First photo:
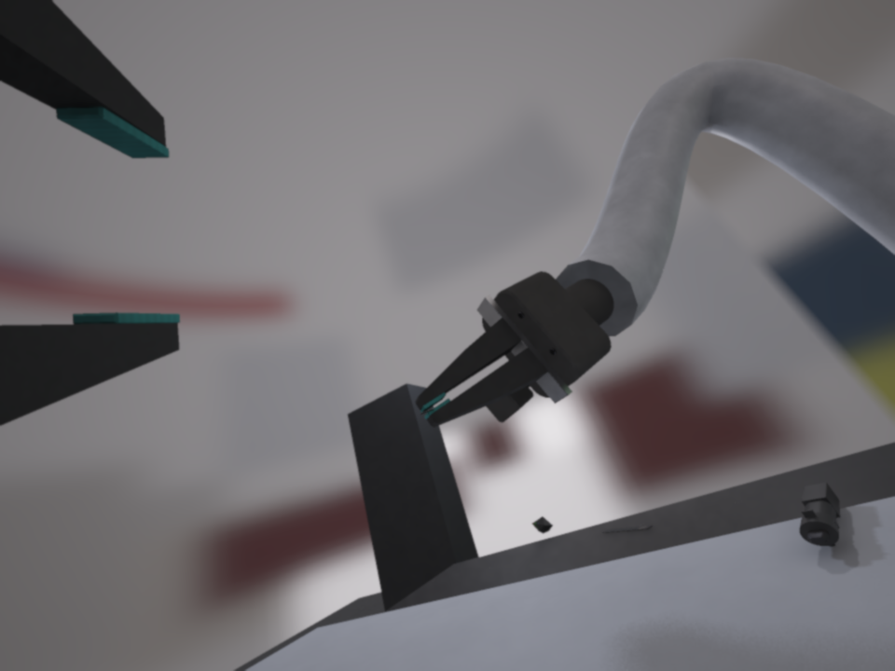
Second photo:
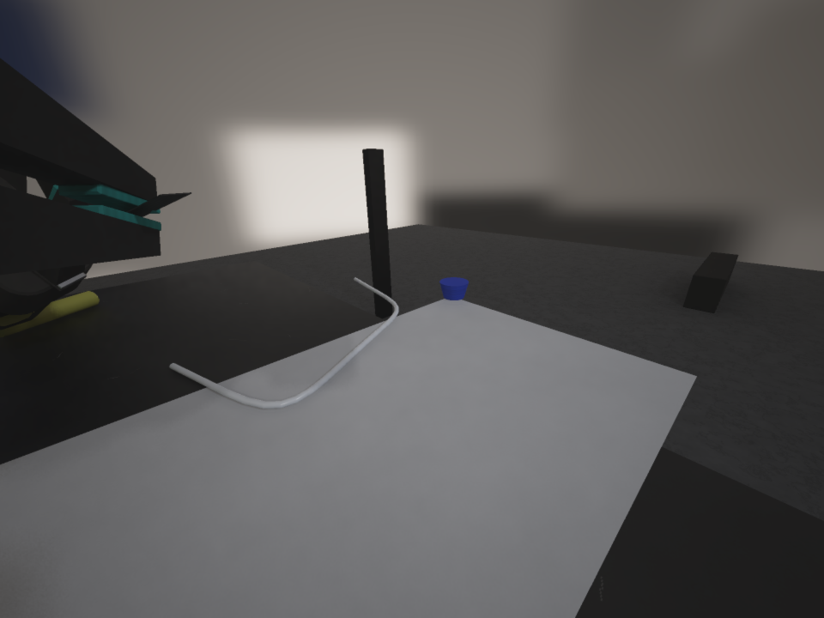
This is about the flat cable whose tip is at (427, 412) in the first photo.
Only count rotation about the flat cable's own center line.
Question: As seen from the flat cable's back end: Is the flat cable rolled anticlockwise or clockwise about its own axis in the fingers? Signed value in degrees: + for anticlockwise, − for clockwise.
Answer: 19
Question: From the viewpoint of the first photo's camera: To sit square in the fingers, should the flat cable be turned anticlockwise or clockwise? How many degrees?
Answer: Anticlockwise, 19 degrees
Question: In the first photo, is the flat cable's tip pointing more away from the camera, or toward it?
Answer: Toward
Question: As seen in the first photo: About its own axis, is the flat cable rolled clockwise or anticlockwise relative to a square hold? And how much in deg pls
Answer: Clockwise, 19 degrees
